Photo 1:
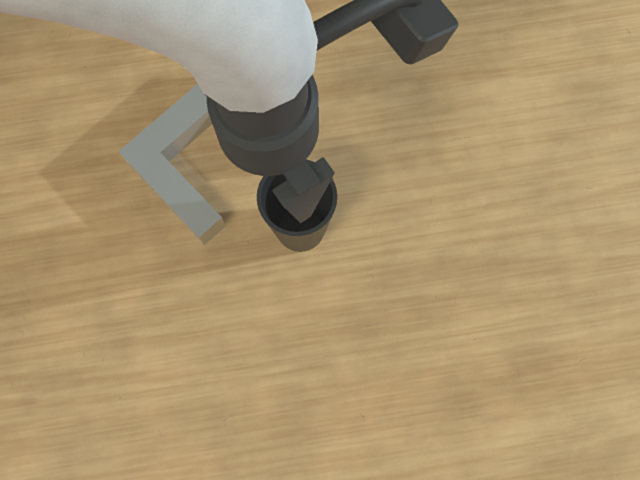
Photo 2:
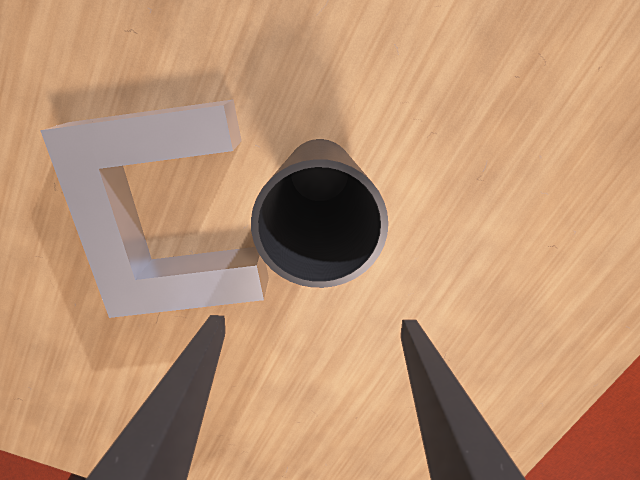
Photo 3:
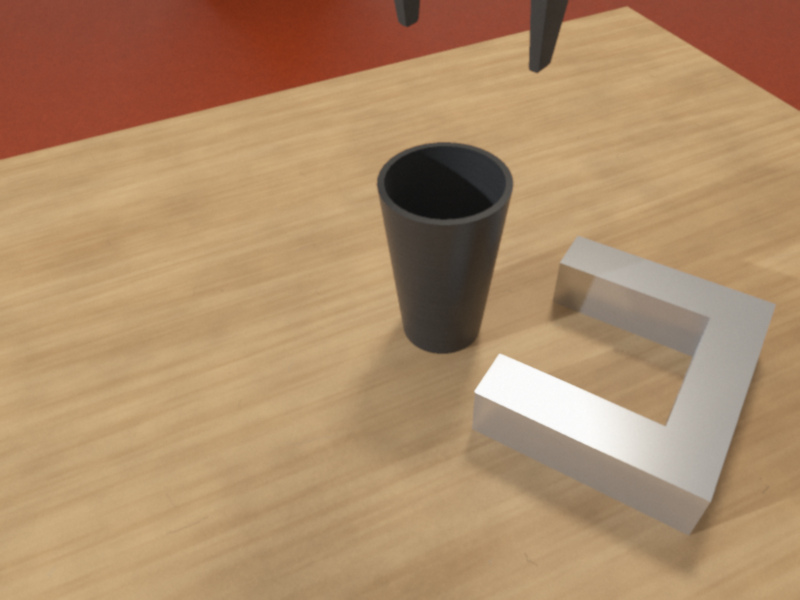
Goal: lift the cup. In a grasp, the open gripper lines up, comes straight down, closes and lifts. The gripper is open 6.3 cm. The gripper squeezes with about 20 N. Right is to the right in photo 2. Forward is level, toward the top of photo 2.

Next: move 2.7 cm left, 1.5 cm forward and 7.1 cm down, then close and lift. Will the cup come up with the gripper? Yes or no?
Yes

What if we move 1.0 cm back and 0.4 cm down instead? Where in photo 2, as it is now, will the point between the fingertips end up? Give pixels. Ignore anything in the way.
(313, 341)

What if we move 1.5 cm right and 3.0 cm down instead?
(349, 285)

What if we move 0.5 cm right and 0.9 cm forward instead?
(328, 304)

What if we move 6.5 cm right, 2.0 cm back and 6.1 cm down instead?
(445, 290)

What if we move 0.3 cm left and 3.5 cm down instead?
(308, 280)

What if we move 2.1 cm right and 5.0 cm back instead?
(366, 432)

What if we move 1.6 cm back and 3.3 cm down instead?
(314, 315)

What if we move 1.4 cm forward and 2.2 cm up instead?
(312, 328)
